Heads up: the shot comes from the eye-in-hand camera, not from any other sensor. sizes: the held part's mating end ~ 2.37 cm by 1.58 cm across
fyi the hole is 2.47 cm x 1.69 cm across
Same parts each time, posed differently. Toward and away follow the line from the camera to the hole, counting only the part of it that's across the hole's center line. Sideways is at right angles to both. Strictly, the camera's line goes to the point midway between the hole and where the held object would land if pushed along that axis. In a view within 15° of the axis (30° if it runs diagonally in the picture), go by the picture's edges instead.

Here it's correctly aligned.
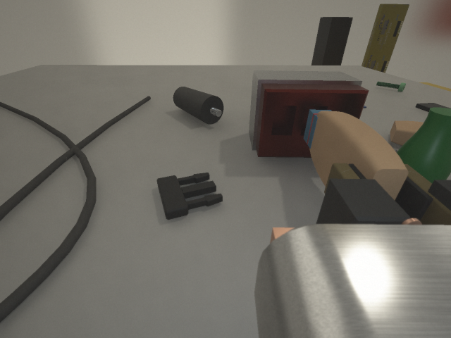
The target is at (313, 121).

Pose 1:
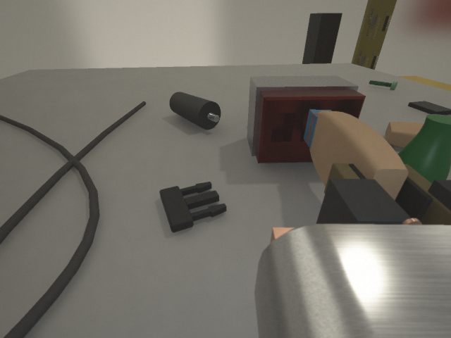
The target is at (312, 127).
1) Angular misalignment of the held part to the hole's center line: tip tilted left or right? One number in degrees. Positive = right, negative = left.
1
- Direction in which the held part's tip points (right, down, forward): [0.00, -0.54, 0.84]
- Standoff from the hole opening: 5.7 mm

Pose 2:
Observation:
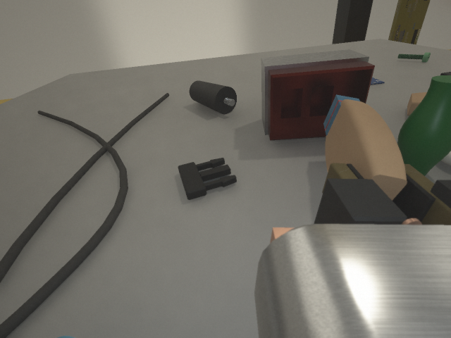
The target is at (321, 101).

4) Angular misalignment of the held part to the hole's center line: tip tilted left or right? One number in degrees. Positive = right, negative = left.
8
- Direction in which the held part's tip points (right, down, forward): [0.19, -0.65, 0.74]
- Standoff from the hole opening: 23.1 mm

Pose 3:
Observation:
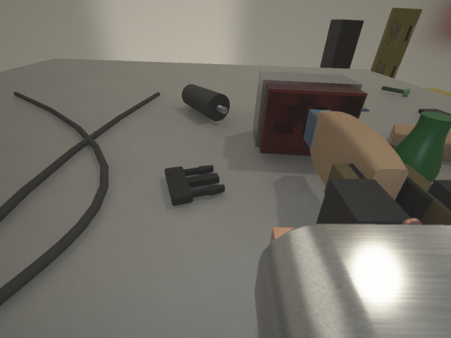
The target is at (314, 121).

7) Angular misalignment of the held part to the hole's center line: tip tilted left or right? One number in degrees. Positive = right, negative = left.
-2
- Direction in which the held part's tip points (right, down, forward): [0.00, -0.54, 0.84]
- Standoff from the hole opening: 16.3 mm

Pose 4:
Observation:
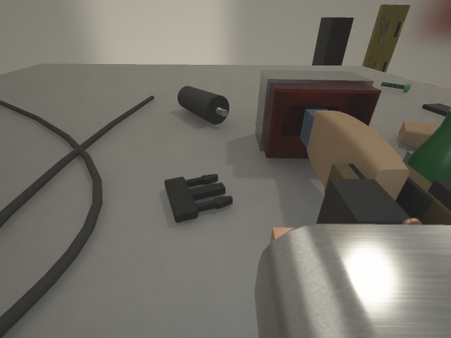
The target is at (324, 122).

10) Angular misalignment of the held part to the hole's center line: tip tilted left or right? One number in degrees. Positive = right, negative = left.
-2
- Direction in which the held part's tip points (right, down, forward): [-0.04, -0.54, 0.84]
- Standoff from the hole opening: 1.8 mm

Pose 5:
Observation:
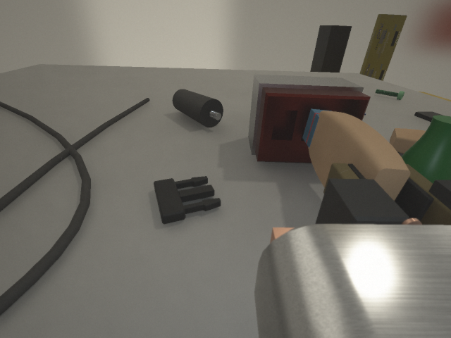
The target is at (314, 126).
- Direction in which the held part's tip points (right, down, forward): [0.00, -0.54, 0.84]
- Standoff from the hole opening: 1.6 mm

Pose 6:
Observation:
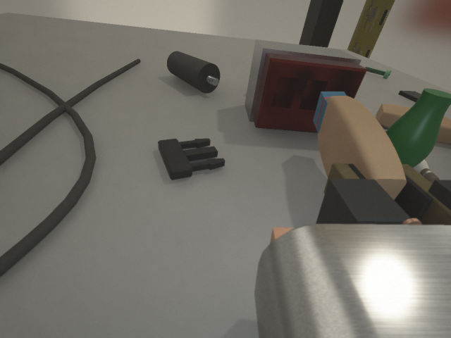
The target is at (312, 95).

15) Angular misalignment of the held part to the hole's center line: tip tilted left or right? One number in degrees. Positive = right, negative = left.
6
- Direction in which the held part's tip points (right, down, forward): [0.06, -0.69, 0.72]
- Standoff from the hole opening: 24.7 mm
